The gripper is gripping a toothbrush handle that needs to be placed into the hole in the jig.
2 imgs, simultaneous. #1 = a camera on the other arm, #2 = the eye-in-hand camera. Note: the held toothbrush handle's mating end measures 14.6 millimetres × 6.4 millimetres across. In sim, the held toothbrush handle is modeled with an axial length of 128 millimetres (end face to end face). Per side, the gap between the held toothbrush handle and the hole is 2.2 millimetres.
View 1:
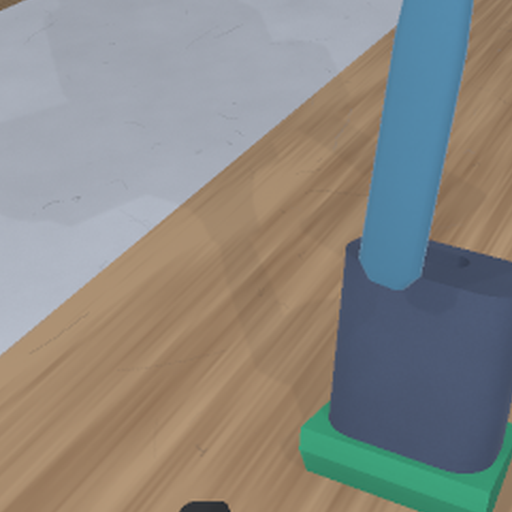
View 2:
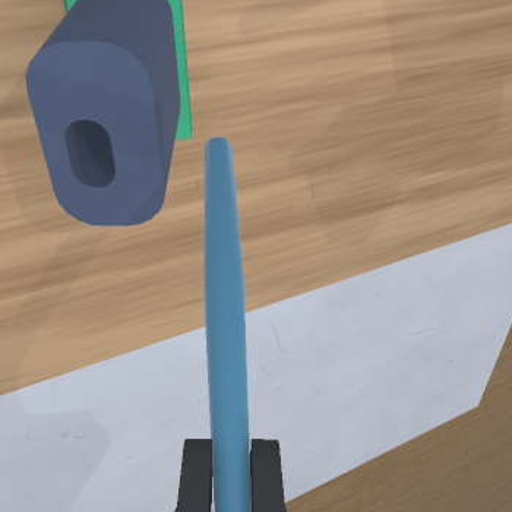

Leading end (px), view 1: [386, 282]
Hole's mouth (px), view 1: [435, 256]
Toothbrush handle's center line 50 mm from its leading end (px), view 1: [429, 50]
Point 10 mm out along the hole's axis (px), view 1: [441, 220]
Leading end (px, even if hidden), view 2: [218, 158]
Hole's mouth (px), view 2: [90, 154]
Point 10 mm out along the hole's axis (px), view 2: [81, 177]
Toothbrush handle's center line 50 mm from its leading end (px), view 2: [223, 296]
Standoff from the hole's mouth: 2.9 mm
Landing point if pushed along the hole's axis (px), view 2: [218, 151]
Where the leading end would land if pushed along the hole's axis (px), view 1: [385, 294]

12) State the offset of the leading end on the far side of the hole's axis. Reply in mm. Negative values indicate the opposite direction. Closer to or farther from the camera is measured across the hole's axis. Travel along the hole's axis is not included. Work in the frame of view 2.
-9.4

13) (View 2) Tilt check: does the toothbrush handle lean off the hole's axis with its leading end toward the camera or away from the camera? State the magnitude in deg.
Away, 5 deg

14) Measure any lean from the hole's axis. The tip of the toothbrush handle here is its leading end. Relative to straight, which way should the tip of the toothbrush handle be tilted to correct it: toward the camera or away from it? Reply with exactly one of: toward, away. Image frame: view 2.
toward

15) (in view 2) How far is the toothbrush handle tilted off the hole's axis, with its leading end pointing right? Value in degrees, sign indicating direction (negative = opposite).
-1

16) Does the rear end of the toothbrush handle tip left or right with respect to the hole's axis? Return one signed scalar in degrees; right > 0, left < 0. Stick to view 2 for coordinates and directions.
1

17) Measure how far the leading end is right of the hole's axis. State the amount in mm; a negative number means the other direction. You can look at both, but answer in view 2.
29.6

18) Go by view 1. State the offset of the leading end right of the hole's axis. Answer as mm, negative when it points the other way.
-10.7

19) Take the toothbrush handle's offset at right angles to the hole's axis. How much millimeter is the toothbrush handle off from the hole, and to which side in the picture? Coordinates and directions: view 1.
10.7 mm to the left
